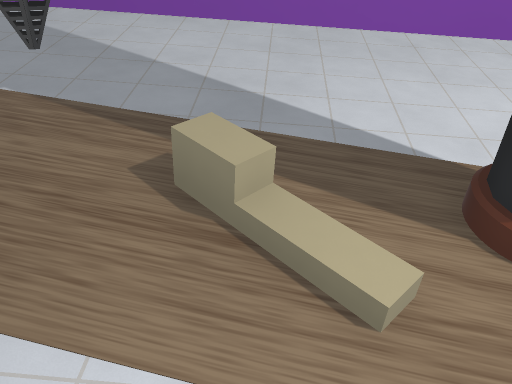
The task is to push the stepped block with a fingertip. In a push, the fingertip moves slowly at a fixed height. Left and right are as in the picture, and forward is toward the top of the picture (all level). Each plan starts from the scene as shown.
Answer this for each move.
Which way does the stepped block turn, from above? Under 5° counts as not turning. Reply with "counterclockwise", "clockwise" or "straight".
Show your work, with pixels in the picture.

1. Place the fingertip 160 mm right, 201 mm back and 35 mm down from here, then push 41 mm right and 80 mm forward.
Center of mass: [259, 197]
Path: [232, 285] to [306, 188]
Looking along the push, its line passes 16 mm right of the center of mass.
Pushing on the right turns it counterclockwise.
Answer: counterclockwise

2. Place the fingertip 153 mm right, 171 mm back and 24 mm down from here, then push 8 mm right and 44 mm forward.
Center of mass: [259, 197]
Path: [219, 222] to [237, 174]
Looking along the push, its line passes 15 mm left of the center of mass.
Pushing on the left turns it clockwise.
Answer: clockwise

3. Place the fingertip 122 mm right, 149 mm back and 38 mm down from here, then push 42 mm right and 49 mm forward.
Center of mass: [259, 197]
Path: [166, 215] to [245, 170]
Looking along the push, its line passes 35 mm left of the center of mass.
Pushing on the left turns it clockwise.
Answer: clockwise

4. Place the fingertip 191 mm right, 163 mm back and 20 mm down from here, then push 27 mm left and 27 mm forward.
Center of mass: [259, 197]
Path: [296, 210] to [245, 178]
The line of the push goes through the center of mass.
That leaves almost no lever to turn it.
Answer: straight

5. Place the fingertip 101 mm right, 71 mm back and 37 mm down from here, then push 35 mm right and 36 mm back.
Center of mass: [259, 197]
Path: [153, 143] to [198, 173]
Looking along the push, its line passes 1 mm right of the center of mass.
That leaves almost no lever to turn it.
Answer: straight
